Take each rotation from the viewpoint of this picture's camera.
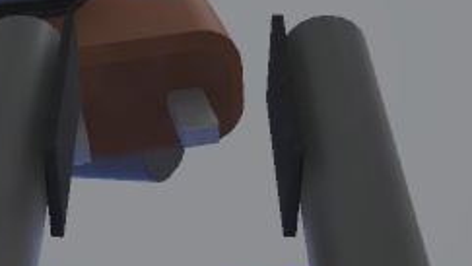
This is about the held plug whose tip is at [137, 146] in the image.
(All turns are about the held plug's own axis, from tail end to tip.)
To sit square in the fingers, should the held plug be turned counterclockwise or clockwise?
Counterclockwise
